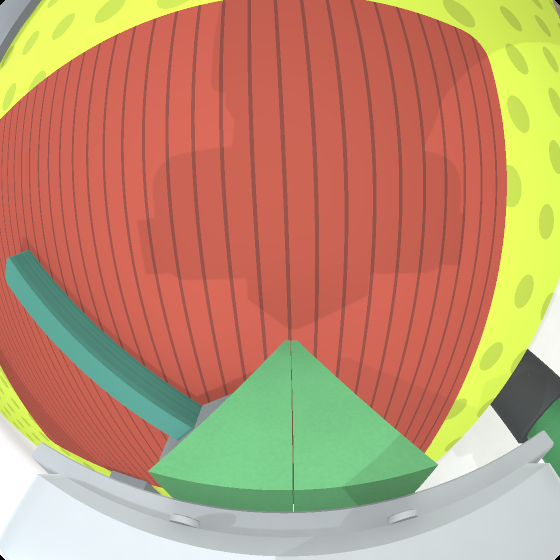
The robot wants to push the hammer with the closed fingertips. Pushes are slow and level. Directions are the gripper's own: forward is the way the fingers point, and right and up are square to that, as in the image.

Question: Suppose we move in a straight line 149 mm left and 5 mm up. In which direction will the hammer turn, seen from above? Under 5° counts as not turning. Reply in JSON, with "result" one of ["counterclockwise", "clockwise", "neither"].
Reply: {"result": "counterclockwise"}
